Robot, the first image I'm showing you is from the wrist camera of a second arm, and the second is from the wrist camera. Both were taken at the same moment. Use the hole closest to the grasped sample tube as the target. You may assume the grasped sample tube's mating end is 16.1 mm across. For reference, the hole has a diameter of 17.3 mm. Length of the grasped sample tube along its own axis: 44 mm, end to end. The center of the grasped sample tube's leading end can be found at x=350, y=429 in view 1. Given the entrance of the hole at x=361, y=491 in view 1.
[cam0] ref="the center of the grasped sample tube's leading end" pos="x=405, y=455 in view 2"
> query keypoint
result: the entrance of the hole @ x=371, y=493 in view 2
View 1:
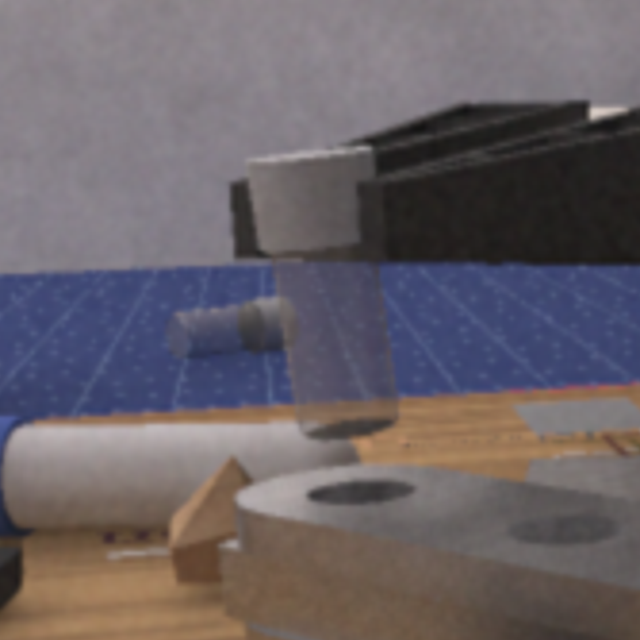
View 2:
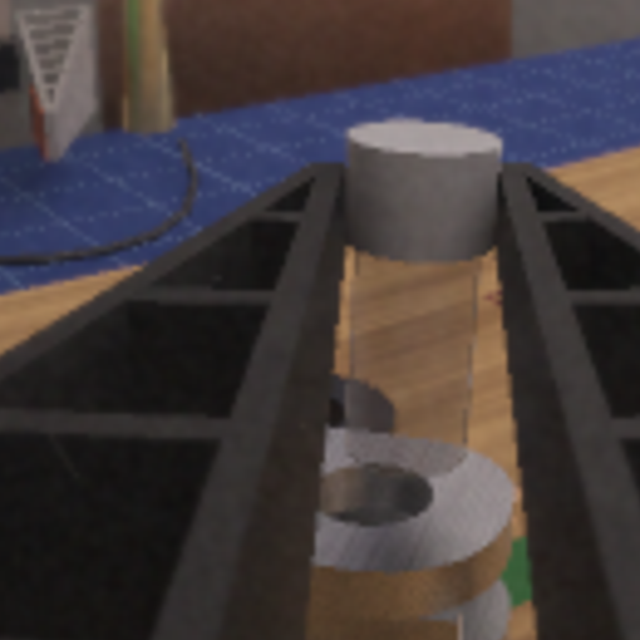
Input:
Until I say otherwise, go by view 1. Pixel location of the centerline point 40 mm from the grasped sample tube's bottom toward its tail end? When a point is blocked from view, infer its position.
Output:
x=312, y=178
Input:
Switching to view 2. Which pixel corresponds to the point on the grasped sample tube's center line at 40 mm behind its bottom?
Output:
x=422, y=166
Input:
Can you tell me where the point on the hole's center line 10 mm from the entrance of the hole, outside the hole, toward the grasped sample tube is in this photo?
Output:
x=370, y=431
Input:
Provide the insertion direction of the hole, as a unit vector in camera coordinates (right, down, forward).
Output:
[0.00, 0.98, 0.20]
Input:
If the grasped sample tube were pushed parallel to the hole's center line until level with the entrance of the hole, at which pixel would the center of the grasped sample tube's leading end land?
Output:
x=405, y=512
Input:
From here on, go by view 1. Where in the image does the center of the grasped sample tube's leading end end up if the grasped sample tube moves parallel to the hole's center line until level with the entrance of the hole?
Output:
x=353, y=483
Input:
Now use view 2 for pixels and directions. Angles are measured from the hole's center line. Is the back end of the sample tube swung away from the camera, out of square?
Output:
Yes
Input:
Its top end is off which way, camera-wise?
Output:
Away from the camera.
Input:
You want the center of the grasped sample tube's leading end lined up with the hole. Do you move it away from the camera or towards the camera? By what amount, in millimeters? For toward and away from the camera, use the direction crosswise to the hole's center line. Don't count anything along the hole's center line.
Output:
Away, 5.1 mm
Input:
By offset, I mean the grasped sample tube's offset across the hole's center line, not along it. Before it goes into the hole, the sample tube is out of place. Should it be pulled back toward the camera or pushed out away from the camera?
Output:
Pushed out
